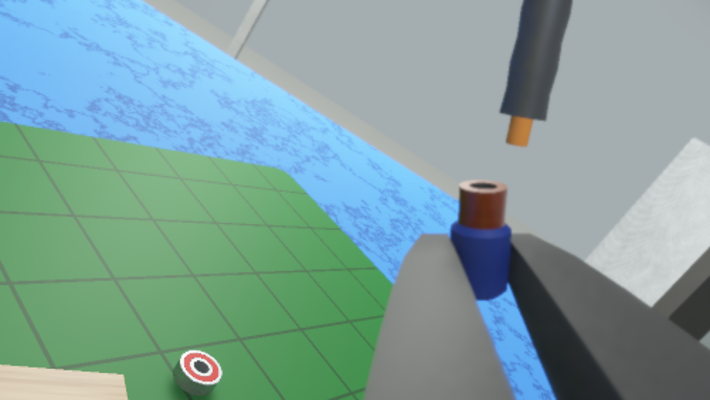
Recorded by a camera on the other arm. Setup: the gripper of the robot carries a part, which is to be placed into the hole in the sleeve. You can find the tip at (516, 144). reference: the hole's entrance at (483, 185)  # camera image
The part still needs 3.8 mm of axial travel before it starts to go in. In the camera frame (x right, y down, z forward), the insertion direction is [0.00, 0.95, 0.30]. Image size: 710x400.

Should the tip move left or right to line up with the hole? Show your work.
Tip at (516, 144), hole at (483, 185)
Gap along the axis ≈ 3.8 mm
Pushed straight in, it lands at (515, 159)
Its miss has a component of 29.7 px right
Scale that way ≈ 4.45 px/mm
Offset = 29.7 / 4.45 = 6.7 mm
Answer: left
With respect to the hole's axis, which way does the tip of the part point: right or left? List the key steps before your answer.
Tip at (516, 144)
30 mm back along its center line: (543, 19)
If it were straight, that would be at (525, 17)
The difference has a component of 18.6 px right
At about 4.4 px/mm, that's 18.6 / 4.4 = 4.2 mm
Its back end leans asin(4.2 / 30) = 8° that way, so its tip points left
Answer: left
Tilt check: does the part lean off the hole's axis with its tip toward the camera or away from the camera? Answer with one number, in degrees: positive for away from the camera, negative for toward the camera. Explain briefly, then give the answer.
If it were straight, the part would be seen about 79° from end-on
It's seen about 85° from end-on
Its back end leans 85 - 79 = 6° away from the camera, so its tip points toward the camera
Answer: -6
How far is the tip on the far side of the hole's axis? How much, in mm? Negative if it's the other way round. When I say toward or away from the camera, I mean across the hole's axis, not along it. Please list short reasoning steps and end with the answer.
Tip at (516, 144), hole at (483, 185)
Gap along the axis ≈ 3.8 mm
Pushed straight in, it lands at (515, 159)
Its miss has a component of 27.5 px away from the camera
Scale that way ≈ 0.99 px/mm
Offset = 27.5 / 0.99 = 27.8 mm
Answer: 27.8
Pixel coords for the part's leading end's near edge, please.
(516, 145)
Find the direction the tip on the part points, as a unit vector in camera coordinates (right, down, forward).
[-0.16, 0.96, 0.24]
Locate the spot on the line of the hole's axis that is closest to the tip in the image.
(484, 168)
